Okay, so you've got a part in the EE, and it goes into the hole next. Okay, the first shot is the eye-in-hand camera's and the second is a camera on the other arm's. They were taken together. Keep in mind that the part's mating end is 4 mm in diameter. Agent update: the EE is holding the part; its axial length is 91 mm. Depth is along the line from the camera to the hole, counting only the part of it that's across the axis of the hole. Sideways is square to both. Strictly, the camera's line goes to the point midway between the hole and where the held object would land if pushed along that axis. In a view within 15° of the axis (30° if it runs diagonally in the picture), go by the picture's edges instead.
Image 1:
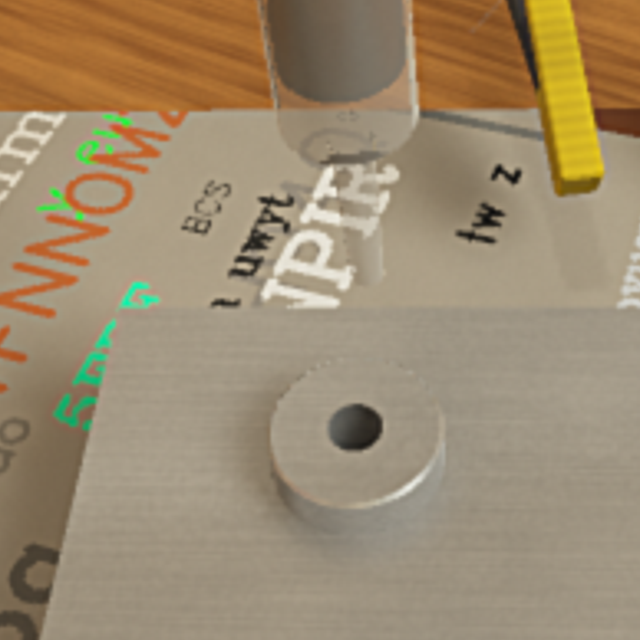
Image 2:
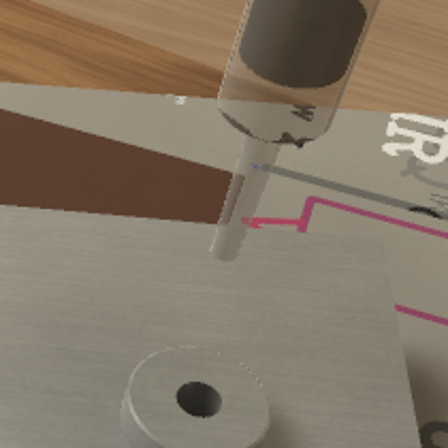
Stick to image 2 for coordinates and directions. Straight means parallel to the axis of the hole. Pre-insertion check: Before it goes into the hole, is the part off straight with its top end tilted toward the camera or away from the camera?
Its top end is tilted 2.2° away from the camera.

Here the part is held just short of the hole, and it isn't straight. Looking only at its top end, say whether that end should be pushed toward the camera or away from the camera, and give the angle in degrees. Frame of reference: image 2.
Toward the camera, 2.2°

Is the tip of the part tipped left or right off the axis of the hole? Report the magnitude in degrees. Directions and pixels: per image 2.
left, 0.3°

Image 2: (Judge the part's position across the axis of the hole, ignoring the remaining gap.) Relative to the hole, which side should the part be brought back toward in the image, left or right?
Right

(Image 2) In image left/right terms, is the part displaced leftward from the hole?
Yes
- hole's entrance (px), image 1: (355, 427)
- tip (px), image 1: (367, 273)
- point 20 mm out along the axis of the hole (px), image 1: (342, 312)
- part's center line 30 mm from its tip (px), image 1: (339, 45)
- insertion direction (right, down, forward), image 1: [0.04, 0.76, 0.65]
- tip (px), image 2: (223, 252)
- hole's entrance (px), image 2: (199, 399)
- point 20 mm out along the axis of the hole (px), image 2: (234, 303)
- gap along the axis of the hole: 27.6 mm
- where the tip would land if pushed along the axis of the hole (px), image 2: (176, 389)
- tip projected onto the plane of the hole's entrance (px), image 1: (381, 438)

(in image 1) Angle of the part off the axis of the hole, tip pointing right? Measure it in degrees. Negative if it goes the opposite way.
+1.2
